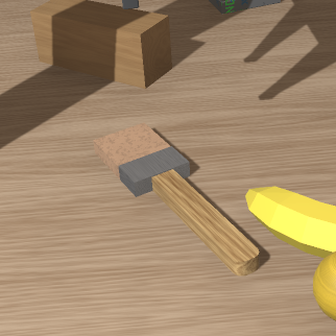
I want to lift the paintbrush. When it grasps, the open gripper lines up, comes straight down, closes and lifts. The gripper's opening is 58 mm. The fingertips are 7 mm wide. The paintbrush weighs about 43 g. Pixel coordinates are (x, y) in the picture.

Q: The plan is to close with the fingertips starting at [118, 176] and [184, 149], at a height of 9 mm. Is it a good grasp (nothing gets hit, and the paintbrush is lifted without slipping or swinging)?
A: Yes
